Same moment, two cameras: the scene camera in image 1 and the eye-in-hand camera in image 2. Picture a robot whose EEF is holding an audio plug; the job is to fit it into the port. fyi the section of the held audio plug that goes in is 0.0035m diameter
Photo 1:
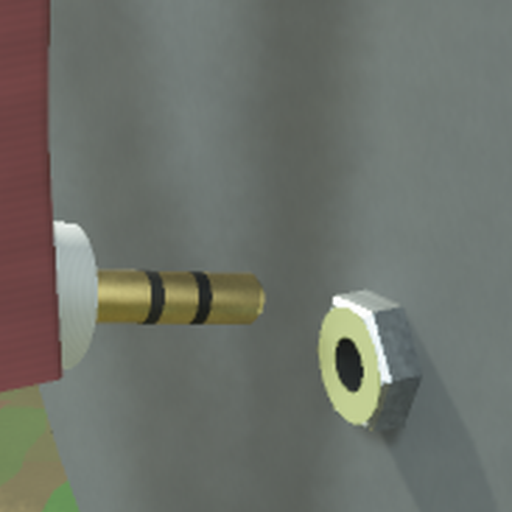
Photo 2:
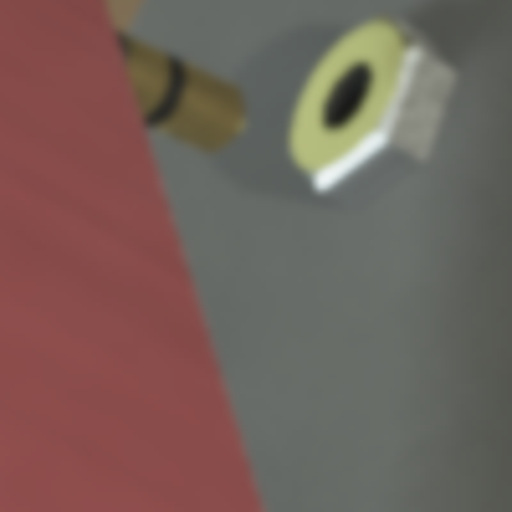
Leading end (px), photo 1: (255, 299)
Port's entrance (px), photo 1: (349, 365)
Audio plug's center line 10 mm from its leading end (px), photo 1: (122, 297)
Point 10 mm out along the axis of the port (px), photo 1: (221, 391)
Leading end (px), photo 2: (227, 121)
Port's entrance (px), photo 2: (347, 96)
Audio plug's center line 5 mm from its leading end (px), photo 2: (148, 85)
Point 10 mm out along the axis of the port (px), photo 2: (191, 1)
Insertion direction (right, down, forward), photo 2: [0.78, 0.48, 0.40]
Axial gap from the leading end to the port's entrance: 7.3 mm
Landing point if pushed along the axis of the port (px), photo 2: (343, 190)
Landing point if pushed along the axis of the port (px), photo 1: (349, 280)
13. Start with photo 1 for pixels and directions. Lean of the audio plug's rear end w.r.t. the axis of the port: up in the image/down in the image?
Up
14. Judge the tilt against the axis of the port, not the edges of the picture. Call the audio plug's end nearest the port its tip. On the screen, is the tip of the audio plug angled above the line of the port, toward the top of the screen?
No
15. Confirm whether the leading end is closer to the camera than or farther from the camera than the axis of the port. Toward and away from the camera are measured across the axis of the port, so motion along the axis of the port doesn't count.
Closer
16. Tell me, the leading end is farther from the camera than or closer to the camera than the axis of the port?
Closer
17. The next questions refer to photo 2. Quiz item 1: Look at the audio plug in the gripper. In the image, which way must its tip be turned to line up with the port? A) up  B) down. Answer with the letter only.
B
